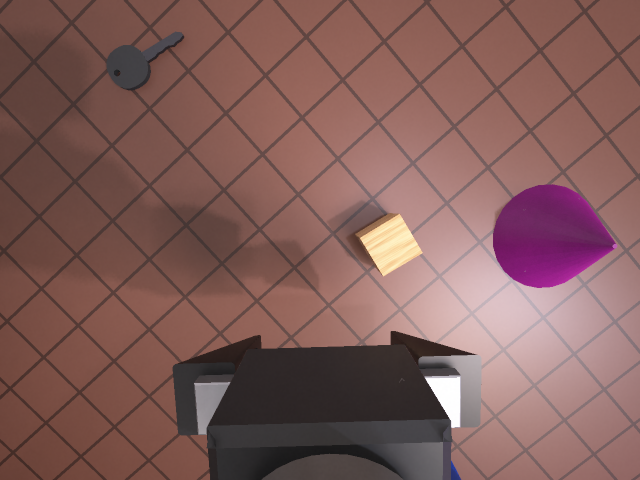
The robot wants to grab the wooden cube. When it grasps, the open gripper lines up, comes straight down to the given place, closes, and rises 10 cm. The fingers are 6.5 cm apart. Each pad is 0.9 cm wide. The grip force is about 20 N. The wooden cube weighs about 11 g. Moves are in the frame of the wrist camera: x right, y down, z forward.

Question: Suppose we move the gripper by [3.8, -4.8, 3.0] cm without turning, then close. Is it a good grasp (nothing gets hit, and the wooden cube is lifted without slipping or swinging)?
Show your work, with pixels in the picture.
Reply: Open fingertips: [334, 247] and [443, 244]
Their height above the table: 1.9 cm
Way in: clear.
The fingers overlap it by 0.7 cm from their tips.
Width at the pads: 3.5 cm
Once gripped, the pads press on it about 5° from head-on.
Weight: about 11 g
Center of mass: [386, 242], 0.1 cm horizontally from the middle of where it's gripped
The pads can hold that.
Answer: Yes.

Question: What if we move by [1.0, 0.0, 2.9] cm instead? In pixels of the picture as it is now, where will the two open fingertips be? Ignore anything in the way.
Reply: [287, 327] and [397, 324]

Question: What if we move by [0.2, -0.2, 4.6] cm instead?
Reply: [277, 317] and [377, 314]
